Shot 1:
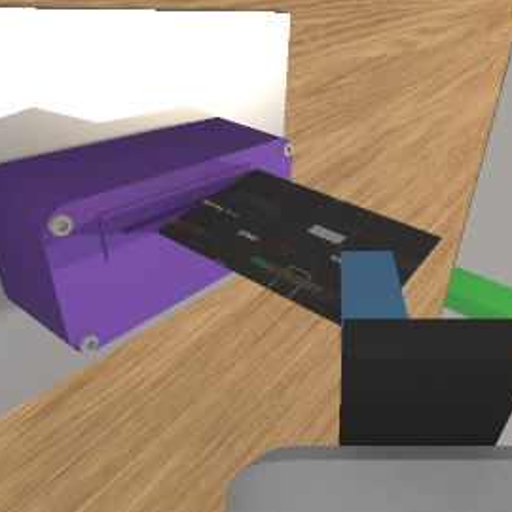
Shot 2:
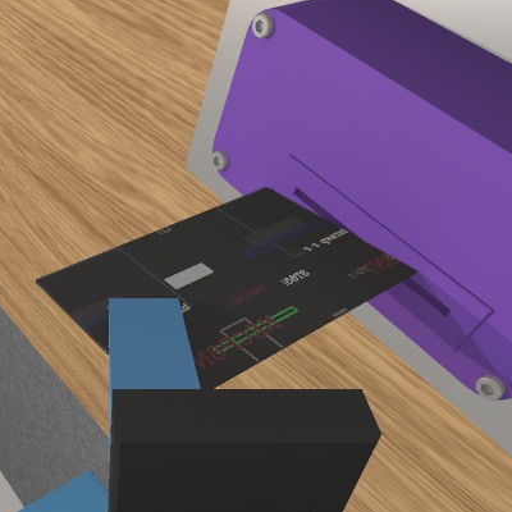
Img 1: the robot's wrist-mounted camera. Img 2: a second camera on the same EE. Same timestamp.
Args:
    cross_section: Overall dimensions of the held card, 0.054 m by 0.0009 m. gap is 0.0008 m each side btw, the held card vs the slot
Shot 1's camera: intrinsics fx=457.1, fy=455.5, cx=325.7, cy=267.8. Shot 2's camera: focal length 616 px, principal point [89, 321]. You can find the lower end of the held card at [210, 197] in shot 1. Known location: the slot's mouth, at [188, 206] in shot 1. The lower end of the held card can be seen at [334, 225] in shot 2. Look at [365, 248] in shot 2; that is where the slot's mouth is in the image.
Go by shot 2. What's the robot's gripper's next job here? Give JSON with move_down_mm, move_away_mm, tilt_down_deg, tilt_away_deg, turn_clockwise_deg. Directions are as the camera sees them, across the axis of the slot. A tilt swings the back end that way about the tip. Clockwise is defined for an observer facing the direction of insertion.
{"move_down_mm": 9.6, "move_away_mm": -5.7, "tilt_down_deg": 0, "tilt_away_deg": 0, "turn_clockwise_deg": 11}
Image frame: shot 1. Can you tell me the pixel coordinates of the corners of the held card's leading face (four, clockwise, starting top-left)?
[159, 228], [253, 169], [254, 171], [159, 230]
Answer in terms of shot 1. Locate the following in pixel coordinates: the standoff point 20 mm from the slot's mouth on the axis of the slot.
[227, 224]
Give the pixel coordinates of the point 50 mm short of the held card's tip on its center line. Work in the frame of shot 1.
[313, 241]
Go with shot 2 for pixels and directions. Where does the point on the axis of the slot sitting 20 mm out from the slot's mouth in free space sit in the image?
[318, 272]
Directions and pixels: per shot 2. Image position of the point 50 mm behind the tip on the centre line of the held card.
[207, 285]
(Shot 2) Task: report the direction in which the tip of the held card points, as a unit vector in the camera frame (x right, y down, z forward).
[0.82, -0.38, 0.42]
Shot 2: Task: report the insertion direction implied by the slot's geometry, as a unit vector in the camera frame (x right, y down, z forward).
[0.82, -0.38, 0.42]
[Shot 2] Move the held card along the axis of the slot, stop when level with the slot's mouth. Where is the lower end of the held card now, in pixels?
[335, 225]
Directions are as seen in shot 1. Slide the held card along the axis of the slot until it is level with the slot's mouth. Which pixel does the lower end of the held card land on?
[210, 197]
